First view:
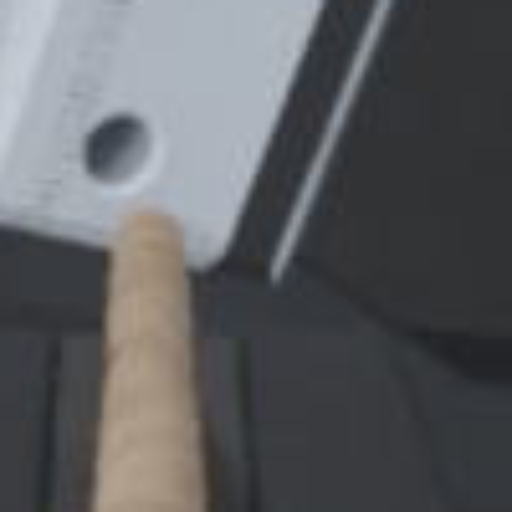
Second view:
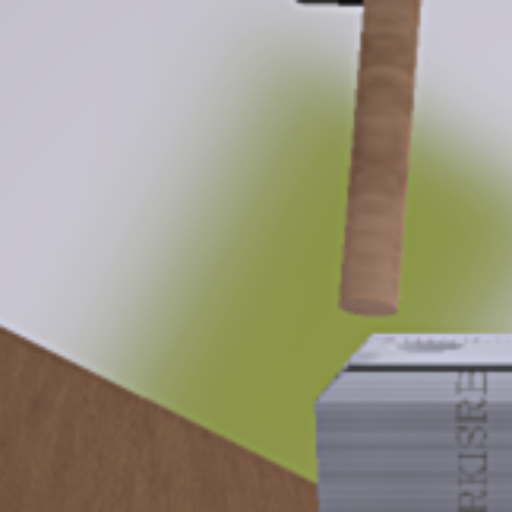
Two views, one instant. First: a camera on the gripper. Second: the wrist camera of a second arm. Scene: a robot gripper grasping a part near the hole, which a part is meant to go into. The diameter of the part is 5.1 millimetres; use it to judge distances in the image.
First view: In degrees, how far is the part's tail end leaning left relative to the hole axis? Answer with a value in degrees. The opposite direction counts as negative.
20

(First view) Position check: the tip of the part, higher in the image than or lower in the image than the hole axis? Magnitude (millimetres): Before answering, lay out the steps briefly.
Tip at (149, 242), hole at (121, 154)
Gap along the axis ≈ 3.6 mm
Pushed straight in, it lands at (132, 223)
Its miss has a component of 71.2 px down in the image
Scale that way ≈ 12.85 px/mm
Offset = 71.2 / 12.85 = 5.5 mm
=> Lower, 5.5 mm

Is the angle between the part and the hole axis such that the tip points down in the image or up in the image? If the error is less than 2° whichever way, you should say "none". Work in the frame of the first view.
Down
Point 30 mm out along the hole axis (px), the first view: (287, 328)
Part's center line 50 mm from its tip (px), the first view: (149, 463)
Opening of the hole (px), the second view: (427, 346)
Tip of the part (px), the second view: (368, 308)
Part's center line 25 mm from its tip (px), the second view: (390, 34)
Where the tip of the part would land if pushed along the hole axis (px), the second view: (369, 350)

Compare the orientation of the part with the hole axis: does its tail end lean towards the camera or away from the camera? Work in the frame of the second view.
Away

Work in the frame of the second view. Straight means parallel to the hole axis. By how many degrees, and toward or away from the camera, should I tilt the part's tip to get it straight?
22 degrees, away from the camera.

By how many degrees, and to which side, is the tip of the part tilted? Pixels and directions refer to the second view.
5° to the left
